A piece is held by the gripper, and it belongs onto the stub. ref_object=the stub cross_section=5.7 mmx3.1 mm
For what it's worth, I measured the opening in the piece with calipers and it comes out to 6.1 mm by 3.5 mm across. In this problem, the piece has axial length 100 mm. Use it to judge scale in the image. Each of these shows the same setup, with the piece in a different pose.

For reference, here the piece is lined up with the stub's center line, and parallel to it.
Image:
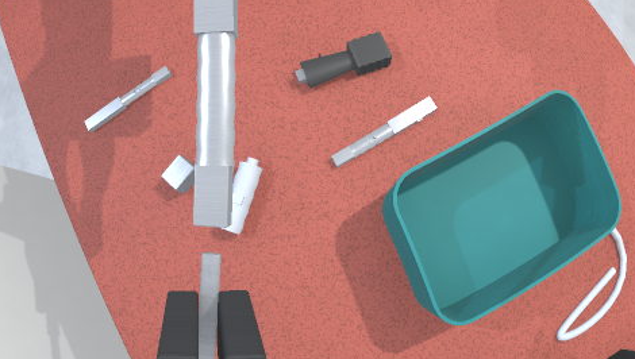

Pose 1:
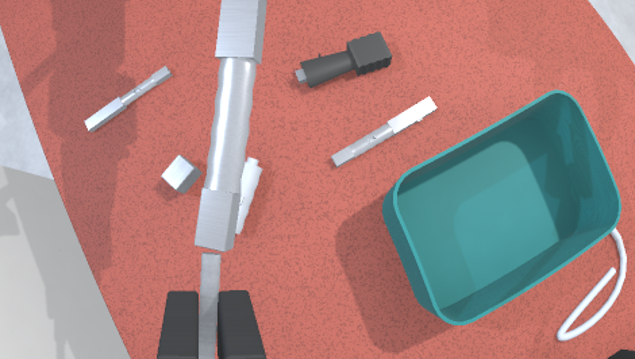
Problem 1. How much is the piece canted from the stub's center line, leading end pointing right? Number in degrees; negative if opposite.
-6
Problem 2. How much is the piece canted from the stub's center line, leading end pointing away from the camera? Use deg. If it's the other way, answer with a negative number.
2
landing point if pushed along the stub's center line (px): (213, 251)

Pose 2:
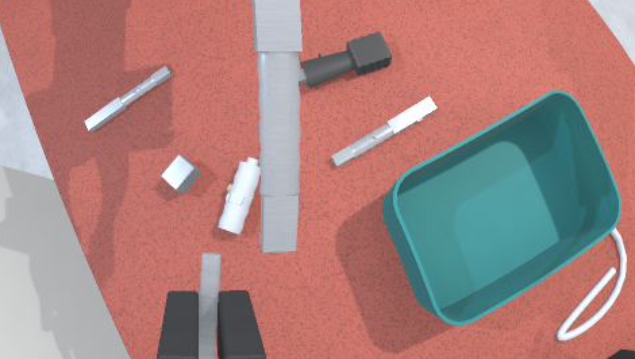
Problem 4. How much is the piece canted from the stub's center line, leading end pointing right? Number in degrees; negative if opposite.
2
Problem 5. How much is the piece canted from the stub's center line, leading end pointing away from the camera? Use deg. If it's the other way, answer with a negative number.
15
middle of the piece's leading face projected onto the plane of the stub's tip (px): (277, 254)

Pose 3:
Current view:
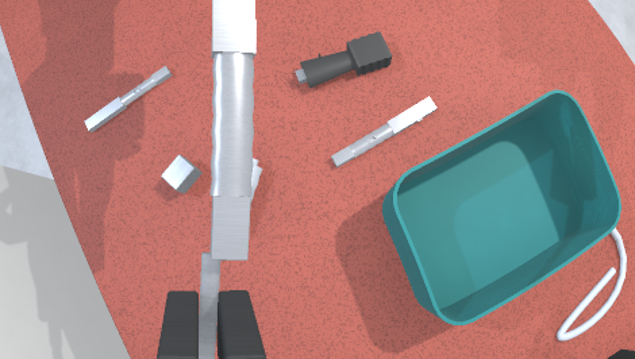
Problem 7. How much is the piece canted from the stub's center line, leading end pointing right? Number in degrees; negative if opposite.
0
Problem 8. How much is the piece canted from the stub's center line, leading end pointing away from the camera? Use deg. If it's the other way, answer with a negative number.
0
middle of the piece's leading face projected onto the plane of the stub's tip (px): (228, 258)

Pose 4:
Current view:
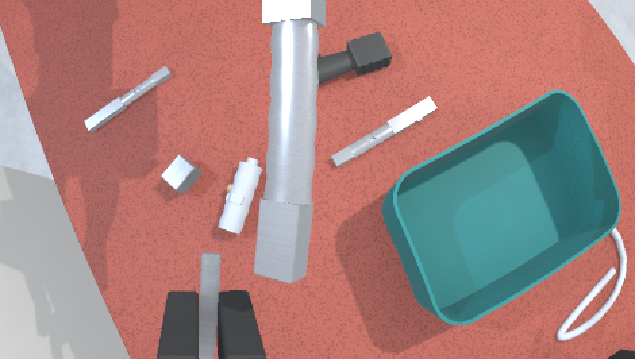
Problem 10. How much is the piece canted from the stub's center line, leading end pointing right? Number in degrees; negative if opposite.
-2
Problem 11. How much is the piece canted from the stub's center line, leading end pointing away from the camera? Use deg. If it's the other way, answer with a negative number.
5
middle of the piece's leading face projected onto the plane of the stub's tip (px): (279, 278)

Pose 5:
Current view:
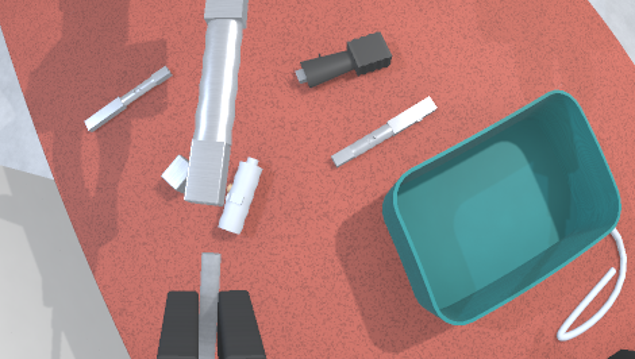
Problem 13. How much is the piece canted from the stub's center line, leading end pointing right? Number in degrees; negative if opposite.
-6
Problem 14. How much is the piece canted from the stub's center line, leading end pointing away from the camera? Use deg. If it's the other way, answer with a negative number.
-8
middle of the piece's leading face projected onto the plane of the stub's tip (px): (201, 255)

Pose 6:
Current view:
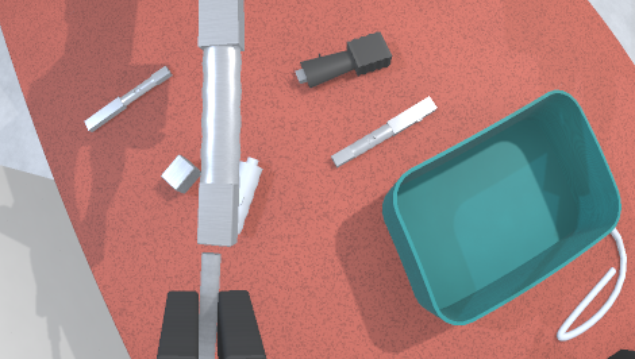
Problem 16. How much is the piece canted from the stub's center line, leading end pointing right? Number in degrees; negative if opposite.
0
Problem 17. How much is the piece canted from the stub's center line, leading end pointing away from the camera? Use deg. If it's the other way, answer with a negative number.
0
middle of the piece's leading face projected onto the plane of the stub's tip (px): (216, 255)

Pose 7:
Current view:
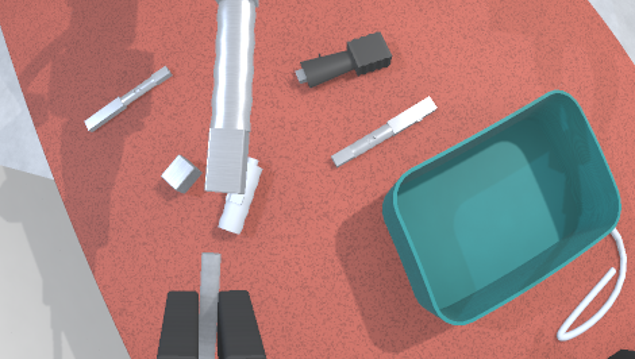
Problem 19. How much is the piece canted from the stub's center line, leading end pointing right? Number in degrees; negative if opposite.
-3
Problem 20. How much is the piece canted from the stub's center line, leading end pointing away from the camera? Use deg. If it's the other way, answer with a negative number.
-2
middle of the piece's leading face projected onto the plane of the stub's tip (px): (222, 257)
